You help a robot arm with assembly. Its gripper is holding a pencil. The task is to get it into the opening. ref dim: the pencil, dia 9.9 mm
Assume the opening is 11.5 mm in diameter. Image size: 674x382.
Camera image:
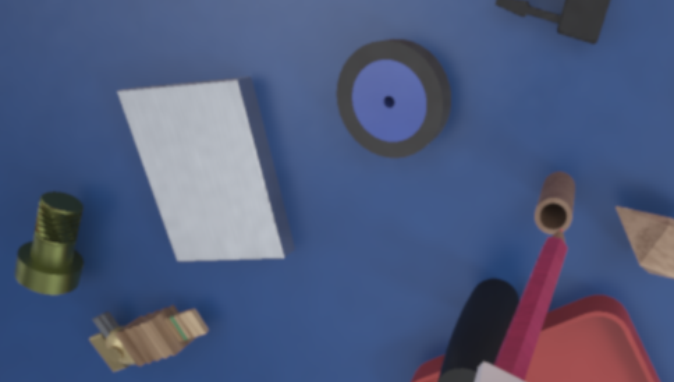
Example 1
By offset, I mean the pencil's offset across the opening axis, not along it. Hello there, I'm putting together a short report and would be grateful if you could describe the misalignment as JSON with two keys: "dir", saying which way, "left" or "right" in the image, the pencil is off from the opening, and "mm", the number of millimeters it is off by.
{"dir": "right", "mm": 4}
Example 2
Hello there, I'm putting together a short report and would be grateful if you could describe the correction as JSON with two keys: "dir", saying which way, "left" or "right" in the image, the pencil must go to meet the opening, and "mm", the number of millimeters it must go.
{"dir": "left", "mm": 4}
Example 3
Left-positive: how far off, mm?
-4 mm
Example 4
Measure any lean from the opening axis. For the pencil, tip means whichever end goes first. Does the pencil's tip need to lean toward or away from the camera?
It needs to lean away from the camera.
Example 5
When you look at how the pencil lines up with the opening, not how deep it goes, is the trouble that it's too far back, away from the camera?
Yes
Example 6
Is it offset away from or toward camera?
Away
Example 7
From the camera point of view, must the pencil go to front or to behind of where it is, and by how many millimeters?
To front, 1 mm
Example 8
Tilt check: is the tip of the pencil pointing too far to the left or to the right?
right
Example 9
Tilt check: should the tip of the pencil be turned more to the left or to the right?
left
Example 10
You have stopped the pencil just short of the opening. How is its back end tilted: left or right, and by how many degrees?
Left, 5°
